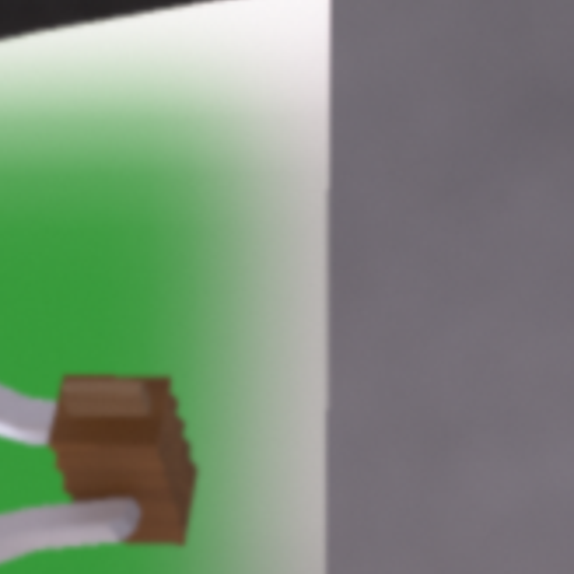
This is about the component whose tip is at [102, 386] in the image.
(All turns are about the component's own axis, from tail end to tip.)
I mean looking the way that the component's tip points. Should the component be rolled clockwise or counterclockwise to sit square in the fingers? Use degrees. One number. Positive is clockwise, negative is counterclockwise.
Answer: -7
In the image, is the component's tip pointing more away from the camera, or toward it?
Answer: Toward
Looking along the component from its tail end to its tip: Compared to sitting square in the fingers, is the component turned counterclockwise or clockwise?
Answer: Clockwise
